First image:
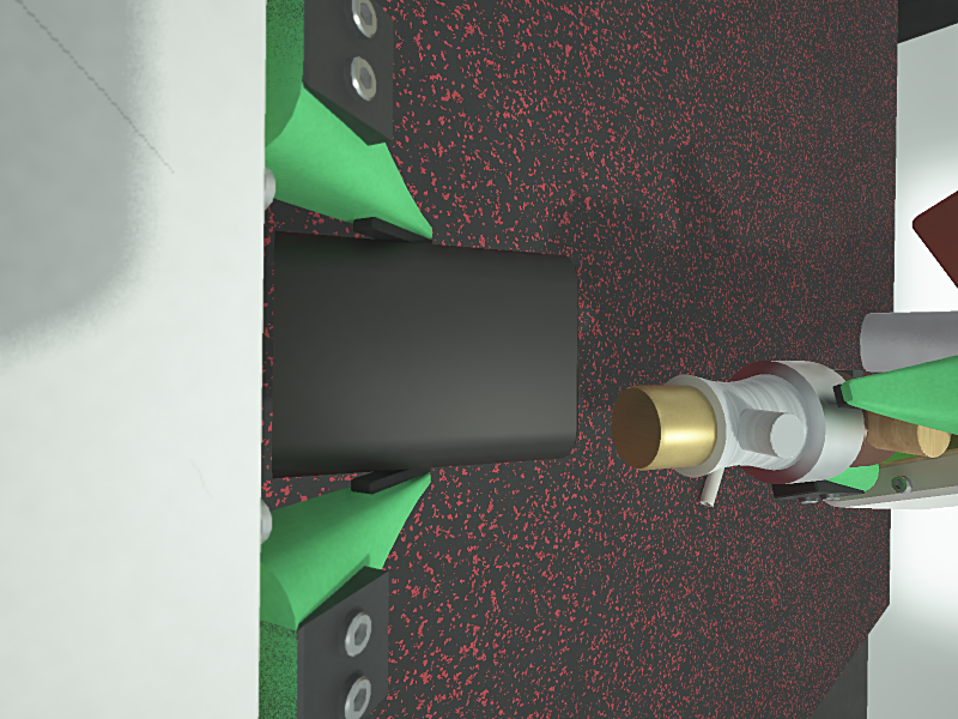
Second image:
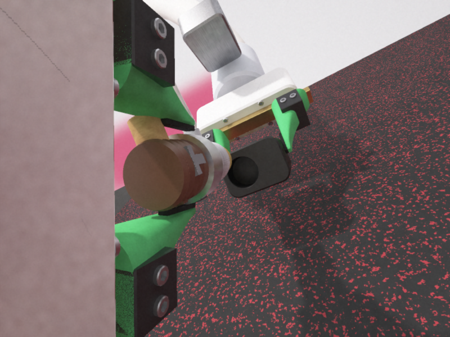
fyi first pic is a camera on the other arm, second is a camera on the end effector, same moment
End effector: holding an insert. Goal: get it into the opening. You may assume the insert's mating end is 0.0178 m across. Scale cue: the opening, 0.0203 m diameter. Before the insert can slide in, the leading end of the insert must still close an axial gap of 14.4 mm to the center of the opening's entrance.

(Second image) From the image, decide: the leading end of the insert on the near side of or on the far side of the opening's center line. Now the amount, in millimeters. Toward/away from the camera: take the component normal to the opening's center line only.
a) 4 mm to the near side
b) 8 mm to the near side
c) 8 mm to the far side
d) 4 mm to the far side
c

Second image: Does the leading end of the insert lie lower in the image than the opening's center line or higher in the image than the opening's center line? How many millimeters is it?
Higher, 12 mm
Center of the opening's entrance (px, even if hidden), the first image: (545, 388)
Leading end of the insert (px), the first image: (634, 427)
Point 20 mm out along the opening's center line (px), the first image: (620, 387)
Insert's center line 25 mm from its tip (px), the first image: (725, 423)
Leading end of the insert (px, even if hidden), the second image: (217, 160)
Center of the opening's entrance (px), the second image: (242, 172)
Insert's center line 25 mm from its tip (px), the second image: (202, 164)
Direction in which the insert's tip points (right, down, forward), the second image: [0.27, -0.09, 0.96]
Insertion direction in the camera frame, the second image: [0.27, -0.09, 0.96]
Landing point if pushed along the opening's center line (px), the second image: (224, 159)
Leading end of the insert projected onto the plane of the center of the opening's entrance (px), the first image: (574, 430)

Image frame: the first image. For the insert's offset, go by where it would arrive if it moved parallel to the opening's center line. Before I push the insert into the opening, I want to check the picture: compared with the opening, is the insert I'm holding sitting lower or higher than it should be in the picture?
lower

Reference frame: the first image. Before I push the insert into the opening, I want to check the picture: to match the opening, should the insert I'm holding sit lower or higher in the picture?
higher
